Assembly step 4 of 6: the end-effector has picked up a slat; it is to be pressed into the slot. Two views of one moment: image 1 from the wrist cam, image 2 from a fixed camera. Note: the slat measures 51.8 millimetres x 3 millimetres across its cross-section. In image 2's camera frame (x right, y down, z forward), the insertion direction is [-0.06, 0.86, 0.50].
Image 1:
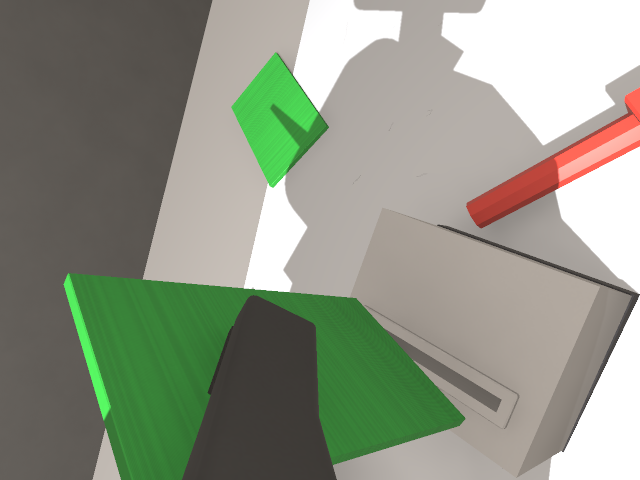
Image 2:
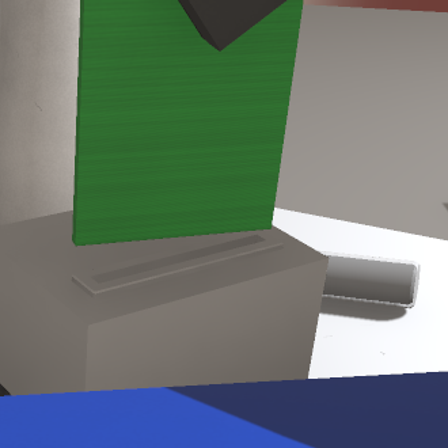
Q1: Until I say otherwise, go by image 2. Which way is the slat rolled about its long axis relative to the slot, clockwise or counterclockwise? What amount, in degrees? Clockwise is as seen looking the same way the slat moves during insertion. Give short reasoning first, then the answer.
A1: Across its tip, its midline runs from (73, 243) to (268, 227)
Matched to the slot, that would run from (85, 256) to (254, 216)
So it's rolled about 16° clockwise
Final answer: 16° clockwise
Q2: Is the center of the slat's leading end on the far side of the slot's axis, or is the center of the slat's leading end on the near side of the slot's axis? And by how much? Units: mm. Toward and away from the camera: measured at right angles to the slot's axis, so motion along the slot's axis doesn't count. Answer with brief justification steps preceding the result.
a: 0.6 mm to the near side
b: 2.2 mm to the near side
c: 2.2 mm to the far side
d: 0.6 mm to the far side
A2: Image 2: tip at (174, 235), slot at (182, 257)
Image 1: tip at (402, 354), slot at (422, 358)
Let g be the gap along the axis, d the offset away from image 2's camera, and s the offset to the right in image 2
s ≈ -2.5 mm
In image 2 it looks 5.3 mm out along the axis: 0.9 g + 0.44 d = 5.3
In image 1 it looks 6.1 mm out along the axis: 0.52 g - 0.81 d - 0.28 s = 6.1
Solving: g = 7.0 mm, d = -2.2 mm
Final answer: b
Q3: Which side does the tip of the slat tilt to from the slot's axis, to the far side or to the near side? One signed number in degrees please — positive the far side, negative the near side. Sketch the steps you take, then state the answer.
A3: Tip at (174, 235)
50 mm back along its center line: (192, 32)
If it were straight, that would be at (192, 32)
The difference has a component of 0.0 px to the far side
At about 1.13 px/mm, that's 0.0 / 1.13 = 0.0 mm
Its back end leans asin(0.0 / 50) = 0° that way
Final answer: 0
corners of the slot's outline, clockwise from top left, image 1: (365, 317), (501, 399), (496, 412), (361, 327)
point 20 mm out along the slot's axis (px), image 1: (386, 361)
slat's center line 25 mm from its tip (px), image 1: (351, 357)
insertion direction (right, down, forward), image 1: [0.69, 0.14, 0.71]
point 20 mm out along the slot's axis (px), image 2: (189, 184)
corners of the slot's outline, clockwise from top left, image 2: (89, 276), (256, 234), (266, 240), (98, 283)
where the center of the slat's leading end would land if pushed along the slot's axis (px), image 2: (171, 260)
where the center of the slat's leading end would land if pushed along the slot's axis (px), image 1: (414, 354)
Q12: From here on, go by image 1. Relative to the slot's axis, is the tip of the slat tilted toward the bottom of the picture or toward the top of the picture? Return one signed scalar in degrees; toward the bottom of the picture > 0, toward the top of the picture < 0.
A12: 0
